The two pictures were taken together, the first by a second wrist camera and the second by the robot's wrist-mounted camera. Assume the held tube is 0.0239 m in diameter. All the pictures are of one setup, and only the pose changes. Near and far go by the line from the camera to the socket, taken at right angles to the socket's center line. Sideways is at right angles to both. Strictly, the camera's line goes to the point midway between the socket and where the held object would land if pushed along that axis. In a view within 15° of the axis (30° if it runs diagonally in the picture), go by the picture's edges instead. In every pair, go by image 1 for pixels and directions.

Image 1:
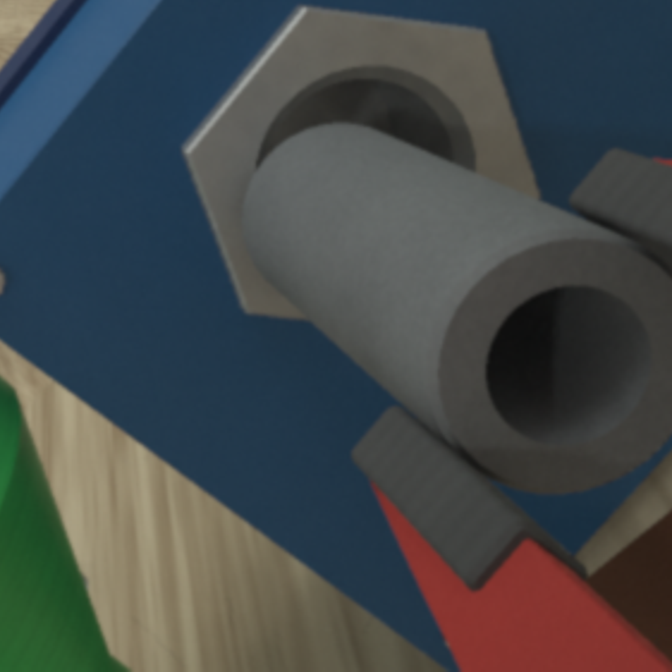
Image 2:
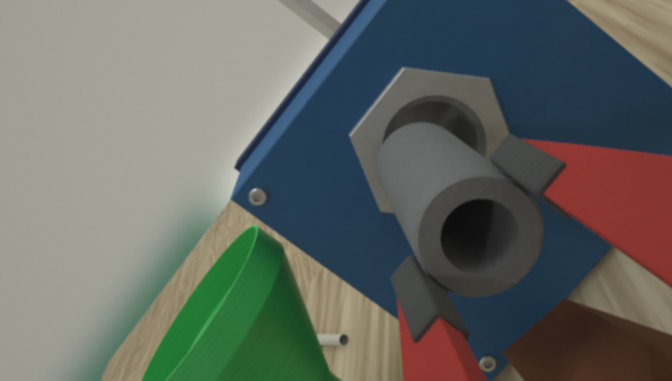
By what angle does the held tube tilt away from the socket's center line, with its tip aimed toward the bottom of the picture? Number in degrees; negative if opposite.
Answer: 1.4
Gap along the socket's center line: 0.7 mm

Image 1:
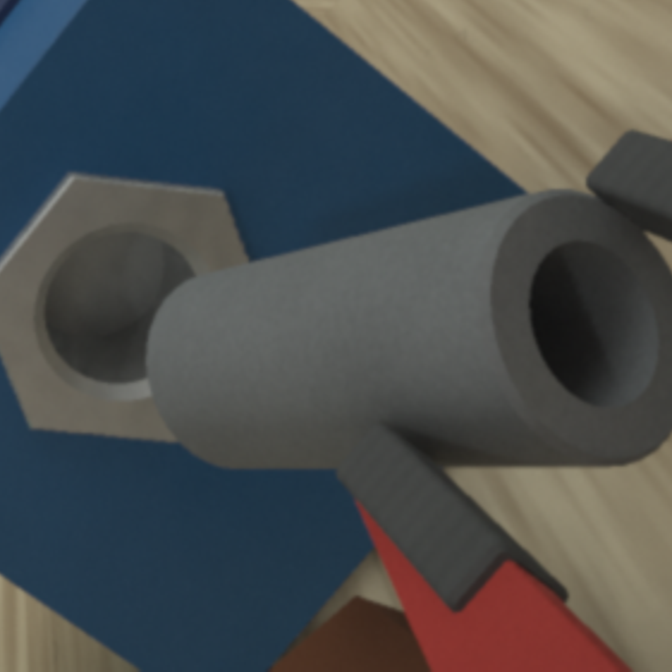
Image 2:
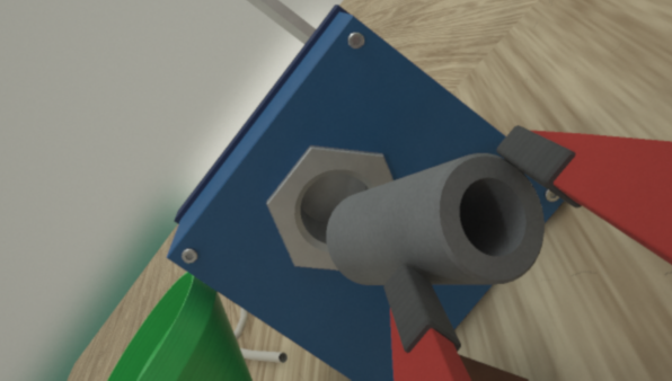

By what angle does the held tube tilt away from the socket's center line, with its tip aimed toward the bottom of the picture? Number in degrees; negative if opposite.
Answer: 25.2
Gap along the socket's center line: 34.4 mm

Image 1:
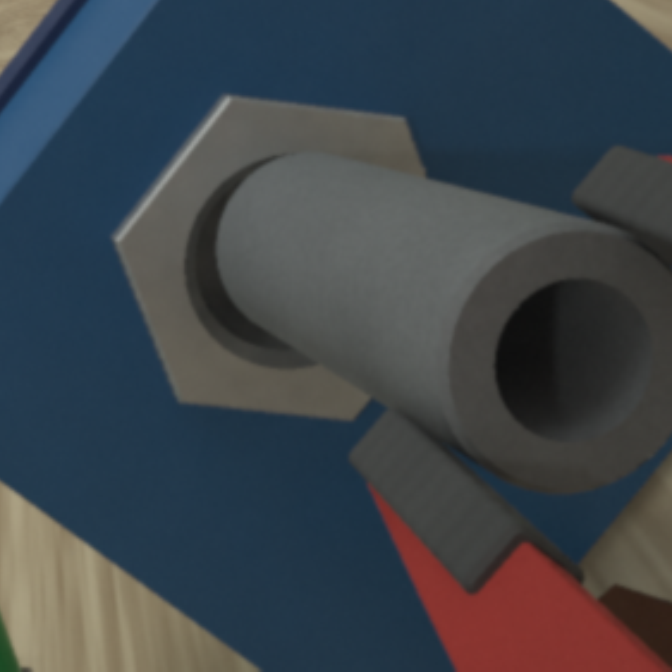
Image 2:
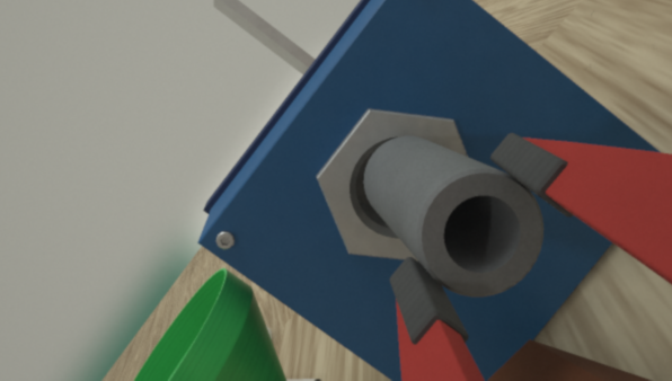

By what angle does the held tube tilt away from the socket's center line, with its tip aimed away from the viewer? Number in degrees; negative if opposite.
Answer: -0.7
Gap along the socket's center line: 0.8 mm

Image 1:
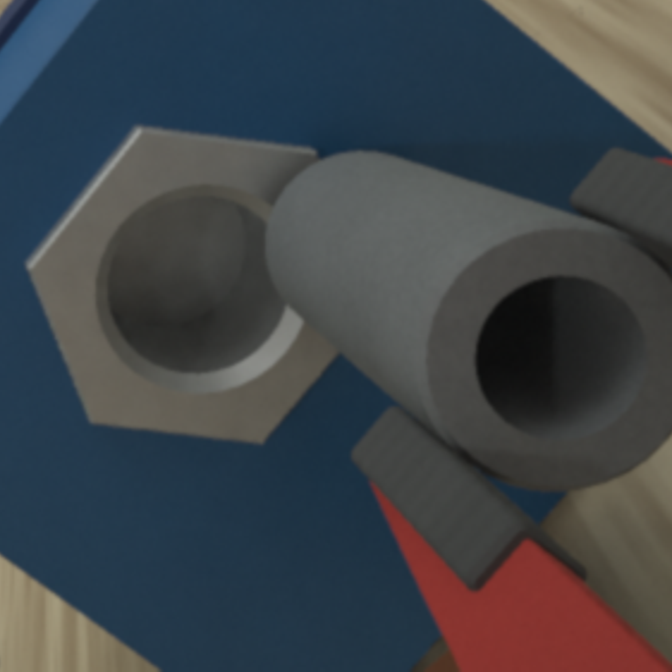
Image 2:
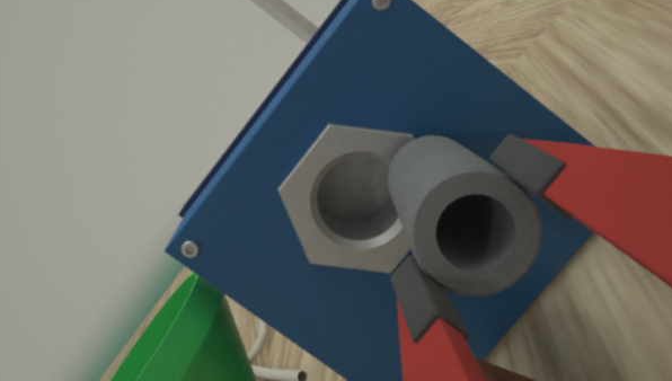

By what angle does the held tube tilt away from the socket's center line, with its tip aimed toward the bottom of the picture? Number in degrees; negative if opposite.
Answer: 4.6
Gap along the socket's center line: 3.8 mm
